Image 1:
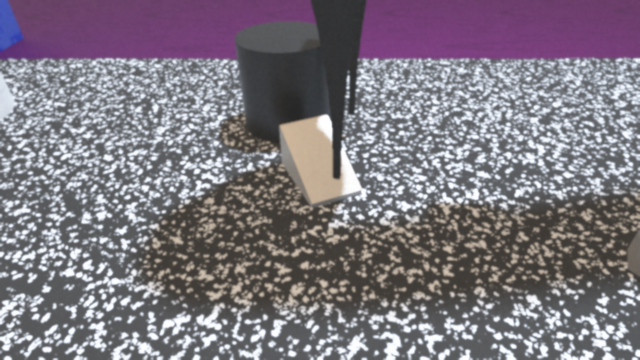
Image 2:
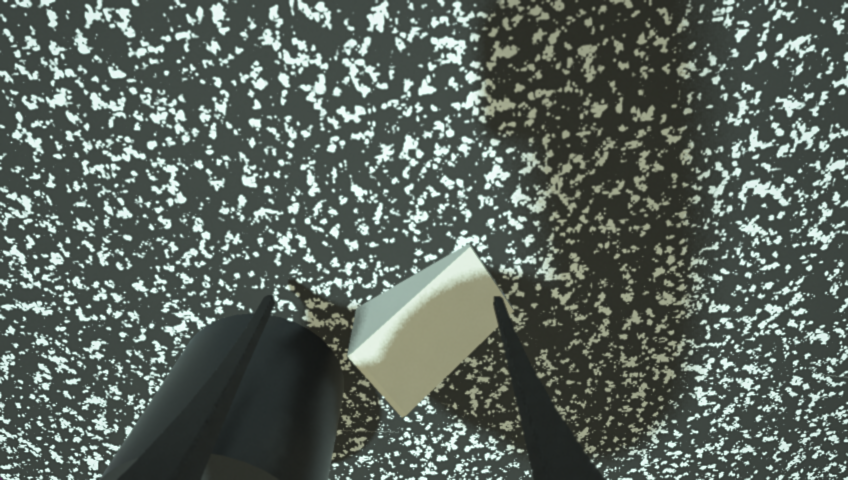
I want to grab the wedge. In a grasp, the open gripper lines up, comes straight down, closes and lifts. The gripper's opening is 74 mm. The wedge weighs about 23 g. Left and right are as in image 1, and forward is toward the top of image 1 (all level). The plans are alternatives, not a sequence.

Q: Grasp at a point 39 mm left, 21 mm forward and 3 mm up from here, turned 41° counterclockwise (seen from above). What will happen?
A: A finger hits the cylinder on the way in.

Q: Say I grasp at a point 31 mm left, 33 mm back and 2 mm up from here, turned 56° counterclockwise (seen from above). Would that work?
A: No

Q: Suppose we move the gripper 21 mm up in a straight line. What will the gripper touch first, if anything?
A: Nothing
